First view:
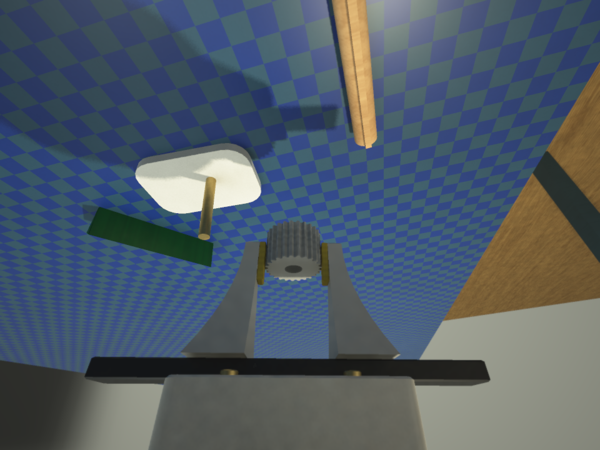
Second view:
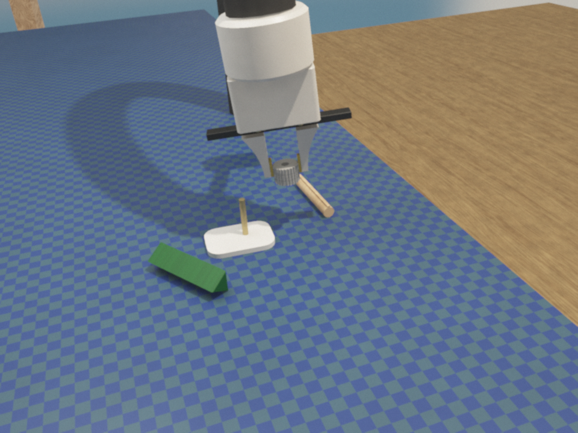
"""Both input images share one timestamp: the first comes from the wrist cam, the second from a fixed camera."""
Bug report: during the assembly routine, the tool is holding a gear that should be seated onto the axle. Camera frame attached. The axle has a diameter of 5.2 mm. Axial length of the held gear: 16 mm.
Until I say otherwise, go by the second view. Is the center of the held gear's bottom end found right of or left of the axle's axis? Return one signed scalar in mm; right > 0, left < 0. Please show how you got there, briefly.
Leading end at (287, 180), axle at (241, 199)
Gap along the axis ≈ 9.2 mm
Pushed straight on, it lands at (287, 189)
Its miss has a component of 46.8 px right
Scale that way ≈ 1.15 px/mm
Offset = 46.8 / 1.15 = 40.7 mm
So: +40.7

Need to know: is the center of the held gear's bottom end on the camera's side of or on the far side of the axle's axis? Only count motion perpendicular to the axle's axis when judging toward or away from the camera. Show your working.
The second view: leading end at (287, 180), axle at (241, 199)
The first view: leading end at (293, 235), axle at (204, 236)
Let g be the gap along the axis, d the offset away from the second view's camera, and s the offset to the right in the second view
s ≈ 40.6 mm
In the second view it looks 12.5 mm out along the axis: 0.87 g + 0.49 d - 0.02 s = 12.5
In the first view it looks -4.2 mm out along the axis: 0.85 g - 0.51 d - 0.16 s = -4.2
Solving: g = 9.2 mm, d = 10.8 mm
So: far side
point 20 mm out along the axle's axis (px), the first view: (199, 277)
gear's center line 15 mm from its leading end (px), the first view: (293, 267)
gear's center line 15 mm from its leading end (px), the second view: (285, 164)
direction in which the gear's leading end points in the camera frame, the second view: [0.12, 0.84, 0.52]
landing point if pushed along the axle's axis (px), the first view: (292, 217)

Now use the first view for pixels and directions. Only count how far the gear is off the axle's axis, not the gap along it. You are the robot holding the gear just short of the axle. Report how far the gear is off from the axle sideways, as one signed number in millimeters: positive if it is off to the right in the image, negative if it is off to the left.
+38.7 mm

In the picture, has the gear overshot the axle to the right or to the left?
It has overshot to the right.
